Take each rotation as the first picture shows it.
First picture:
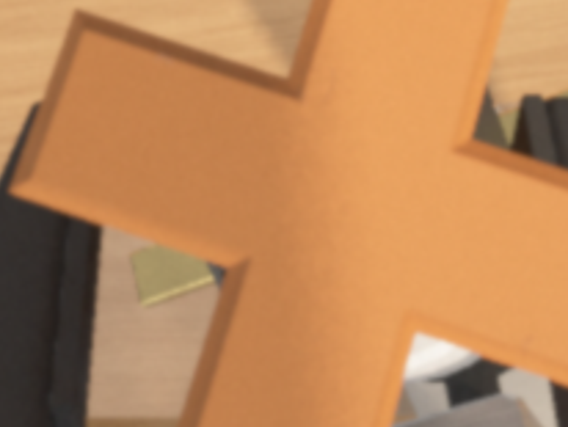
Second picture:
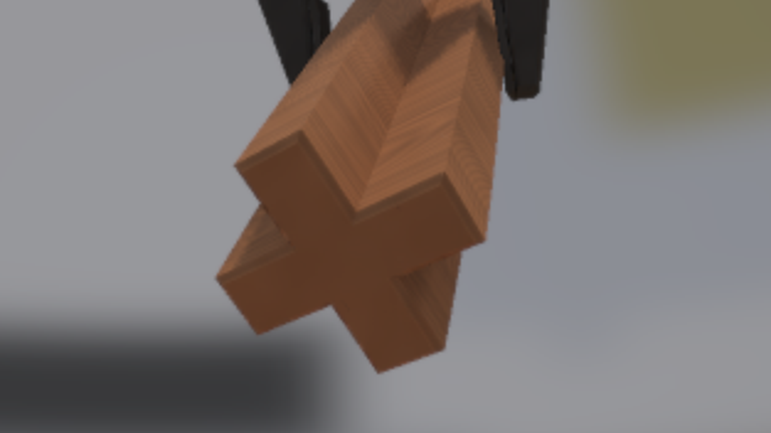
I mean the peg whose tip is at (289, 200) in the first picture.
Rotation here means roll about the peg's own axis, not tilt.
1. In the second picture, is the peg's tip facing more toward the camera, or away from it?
toward
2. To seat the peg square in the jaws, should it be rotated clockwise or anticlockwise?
anticlockwise
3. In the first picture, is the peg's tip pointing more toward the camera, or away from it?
away
